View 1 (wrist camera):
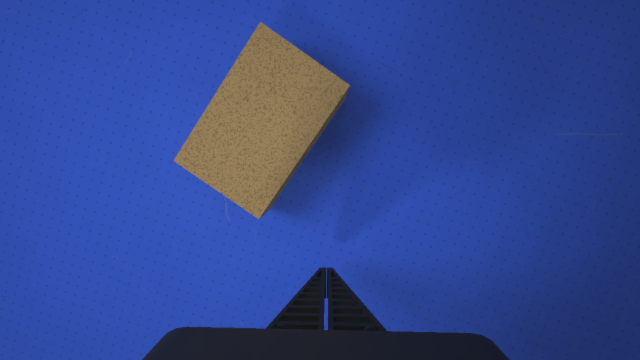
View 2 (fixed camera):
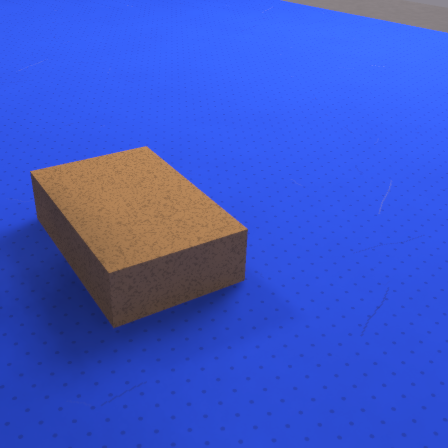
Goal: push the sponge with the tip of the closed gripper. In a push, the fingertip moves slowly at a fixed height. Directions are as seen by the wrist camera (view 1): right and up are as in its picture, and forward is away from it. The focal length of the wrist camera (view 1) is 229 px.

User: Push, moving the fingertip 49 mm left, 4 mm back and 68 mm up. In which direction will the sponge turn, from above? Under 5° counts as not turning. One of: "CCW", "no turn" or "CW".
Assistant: CW

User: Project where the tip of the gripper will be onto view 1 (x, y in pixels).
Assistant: [256, 176]

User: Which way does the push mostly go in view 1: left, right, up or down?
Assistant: up

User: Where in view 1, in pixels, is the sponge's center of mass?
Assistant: [265, 127]

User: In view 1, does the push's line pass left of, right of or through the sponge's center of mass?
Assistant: Left of it

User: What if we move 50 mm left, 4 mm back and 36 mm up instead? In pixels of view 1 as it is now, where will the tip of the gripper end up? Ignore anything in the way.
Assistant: [255, 222]
